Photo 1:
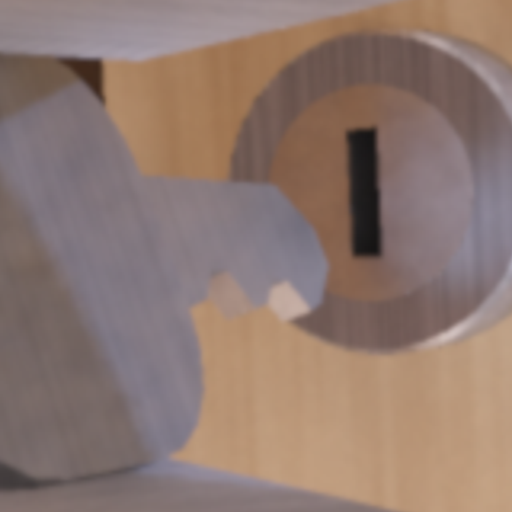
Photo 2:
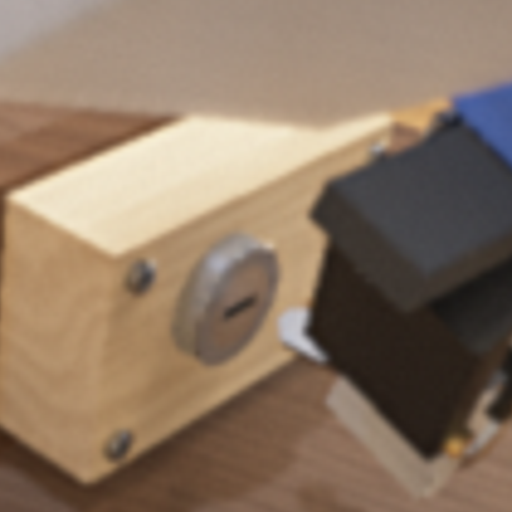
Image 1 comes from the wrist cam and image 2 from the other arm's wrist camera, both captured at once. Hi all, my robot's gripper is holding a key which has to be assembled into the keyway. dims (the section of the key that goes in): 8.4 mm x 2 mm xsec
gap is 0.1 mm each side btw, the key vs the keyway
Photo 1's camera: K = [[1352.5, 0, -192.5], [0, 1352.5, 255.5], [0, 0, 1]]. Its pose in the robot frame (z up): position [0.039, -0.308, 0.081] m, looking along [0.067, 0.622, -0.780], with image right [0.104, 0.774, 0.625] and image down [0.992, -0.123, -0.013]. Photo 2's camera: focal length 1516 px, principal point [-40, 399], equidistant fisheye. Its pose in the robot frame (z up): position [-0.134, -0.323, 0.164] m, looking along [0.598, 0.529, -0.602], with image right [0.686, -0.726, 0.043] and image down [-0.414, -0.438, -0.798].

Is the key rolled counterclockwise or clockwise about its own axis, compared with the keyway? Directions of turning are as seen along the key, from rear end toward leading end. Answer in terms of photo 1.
Counterclockwise

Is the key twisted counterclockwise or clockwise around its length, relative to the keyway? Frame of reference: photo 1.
Counterclockwise

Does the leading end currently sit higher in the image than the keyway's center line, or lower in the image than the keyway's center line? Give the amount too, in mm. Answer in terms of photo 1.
Lower, 3.6 mm

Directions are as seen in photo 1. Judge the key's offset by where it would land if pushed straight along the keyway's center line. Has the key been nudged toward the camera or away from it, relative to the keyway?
Away from it

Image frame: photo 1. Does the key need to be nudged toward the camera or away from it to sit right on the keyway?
Toward it

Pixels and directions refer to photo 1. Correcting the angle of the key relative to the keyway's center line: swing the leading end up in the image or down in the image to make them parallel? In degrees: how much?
Up, 3.2°

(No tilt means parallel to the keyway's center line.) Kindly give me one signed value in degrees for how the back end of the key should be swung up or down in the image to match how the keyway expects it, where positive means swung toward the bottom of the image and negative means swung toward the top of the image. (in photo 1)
+3.2°

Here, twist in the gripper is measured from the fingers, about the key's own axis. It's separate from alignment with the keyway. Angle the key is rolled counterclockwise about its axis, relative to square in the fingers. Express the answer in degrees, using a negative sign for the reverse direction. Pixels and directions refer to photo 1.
+22.1

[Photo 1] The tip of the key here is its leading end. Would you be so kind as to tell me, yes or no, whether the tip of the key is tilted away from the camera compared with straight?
Yes

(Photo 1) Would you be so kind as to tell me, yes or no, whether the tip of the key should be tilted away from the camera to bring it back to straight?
No

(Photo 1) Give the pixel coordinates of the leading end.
[307, 252]

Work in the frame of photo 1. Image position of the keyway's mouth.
[364, 193]

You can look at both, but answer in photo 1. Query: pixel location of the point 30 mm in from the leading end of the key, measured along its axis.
[23, 251]

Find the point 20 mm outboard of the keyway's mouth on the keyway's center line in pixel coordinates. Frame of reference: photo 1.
[183, 204]

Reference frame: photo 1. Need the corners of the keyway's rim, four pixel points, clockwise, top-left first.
[346, 129], [377, 126], [383, 257], [351, 258]

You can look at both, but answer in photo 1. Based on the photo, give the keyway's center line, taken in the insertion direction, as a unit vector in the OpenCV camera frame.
[0.78, -0.06, 0.62]

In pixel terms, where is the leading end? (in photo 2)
[284, 319]

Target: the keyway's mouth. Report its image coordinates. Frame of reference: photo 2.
[239, 307]

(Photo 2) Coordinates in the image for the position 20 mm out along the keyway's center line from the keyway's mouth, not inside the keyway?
[340, 364]

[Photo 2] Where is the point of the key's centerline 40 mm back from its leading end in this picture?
[491, 425]

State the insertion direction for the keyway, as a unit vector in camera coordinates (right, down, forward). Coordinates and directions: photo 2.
[-0.68, -0.46, 0.57]

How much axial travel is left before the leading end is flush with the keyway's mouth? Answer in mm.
6.4 mm

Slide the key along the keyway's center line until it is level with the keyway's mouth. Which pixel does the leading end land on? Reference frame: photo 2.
[252, 302]

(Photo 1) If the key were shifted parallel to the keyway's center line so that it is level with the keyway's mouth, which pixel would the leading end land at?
[359, 247]
